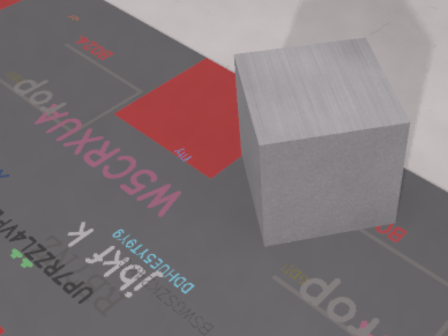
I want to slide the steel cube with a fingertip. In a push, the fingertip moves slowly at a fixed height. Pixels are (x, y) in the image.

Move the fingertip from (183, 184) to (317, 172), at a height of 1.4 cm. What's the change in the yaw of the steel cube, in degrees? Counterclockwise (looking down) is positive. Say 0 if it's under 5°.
27
